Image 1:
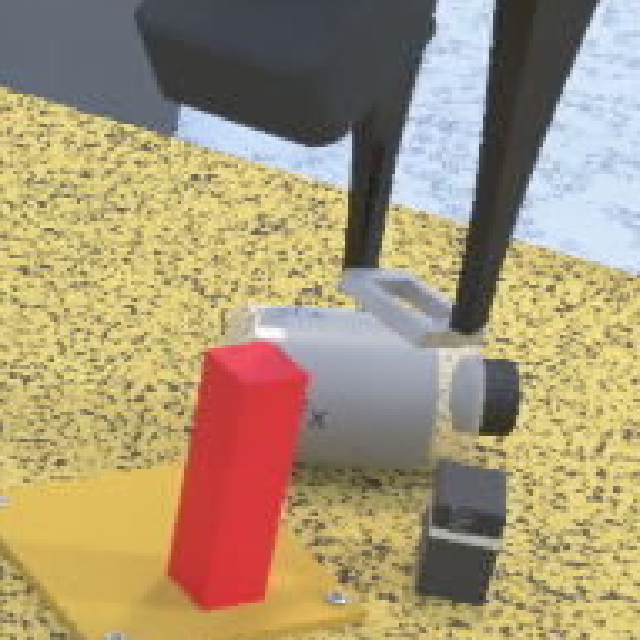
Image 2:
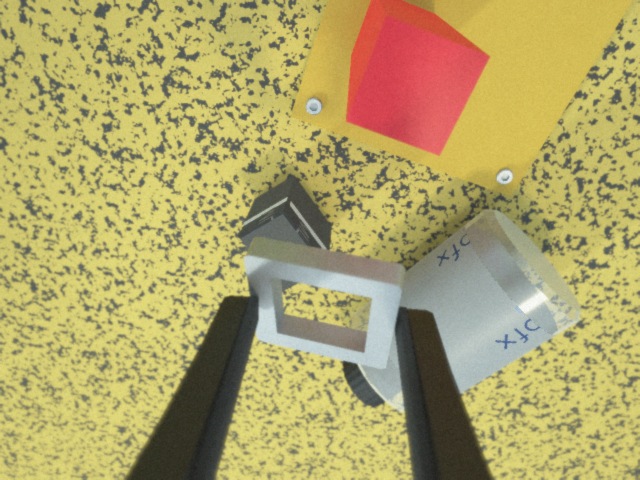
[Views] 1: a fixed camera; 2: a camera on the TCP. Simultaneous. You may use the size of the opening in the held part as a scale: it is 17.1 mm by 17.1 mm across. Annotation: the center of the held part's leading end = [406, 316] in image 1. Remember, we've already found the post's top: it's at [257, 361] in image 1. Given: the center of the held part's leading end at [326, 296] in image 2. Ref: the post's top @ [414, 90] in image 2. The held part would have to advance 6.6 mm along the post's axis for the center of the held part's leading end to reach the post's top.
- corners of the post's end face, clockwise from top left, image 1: [205, 349], [269, 340], [309, 374], [245, 384]
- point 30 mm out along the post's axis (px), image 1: [280, 241]
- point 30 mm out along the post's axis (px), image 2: [444, 162]
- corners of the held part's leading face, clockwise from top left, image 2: [252, 234], [406, 263], [389, 349], [265, 321]
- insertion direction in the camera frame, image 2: [0.07, -0.51, 0.86]
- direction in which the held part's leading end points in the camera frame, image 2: [0.25, -0.70, 0.67]
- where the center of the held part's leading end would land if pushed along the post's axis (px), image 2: [328, 275]
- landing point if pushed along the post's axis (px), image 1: [401, 342]

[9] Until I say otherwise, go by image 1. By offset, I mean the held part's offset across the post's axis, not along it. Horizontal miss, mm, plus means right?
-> 29.8 mm

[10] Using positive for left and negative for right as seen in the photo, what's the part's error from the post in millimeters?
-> -29.8 mm

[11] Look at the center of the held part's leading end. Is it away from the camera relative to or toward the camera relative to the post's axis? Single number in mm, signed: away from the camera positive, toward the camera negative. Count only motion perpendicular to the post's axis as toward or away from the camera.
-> 23.1

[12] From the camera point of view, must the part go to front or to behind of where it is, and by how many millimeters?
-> To front, 23.1 mm

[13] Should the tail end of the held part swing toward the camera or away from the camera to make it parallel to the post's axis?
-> toward

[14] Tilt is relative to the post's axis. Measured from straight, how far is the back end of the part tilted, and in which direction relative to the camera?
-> 7.6°, away from the camera

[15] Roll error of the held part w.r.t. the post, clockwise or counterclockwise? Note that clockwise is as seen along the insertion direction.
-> counterclockwise

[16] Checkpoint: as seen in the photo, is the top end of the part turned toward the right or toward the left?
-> right
